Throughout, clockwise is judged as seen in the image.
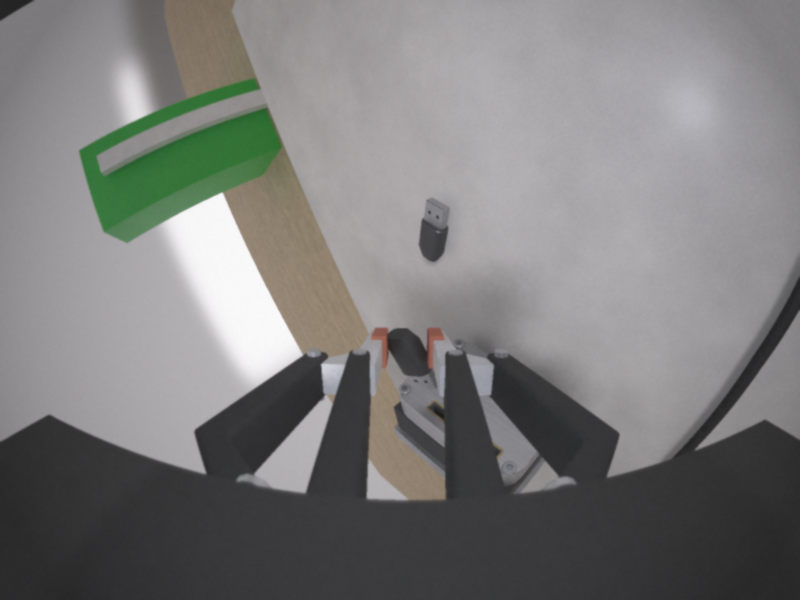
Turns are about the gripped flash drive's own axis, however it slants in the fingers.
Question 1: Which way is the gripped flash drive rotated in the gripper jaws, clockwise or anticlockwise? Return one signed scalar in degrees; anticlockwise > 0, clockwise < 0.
-24
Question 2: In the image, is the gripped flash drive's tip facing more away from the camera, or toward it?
Away
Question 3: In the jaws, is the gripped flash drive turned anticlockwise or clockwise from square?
Clockwise
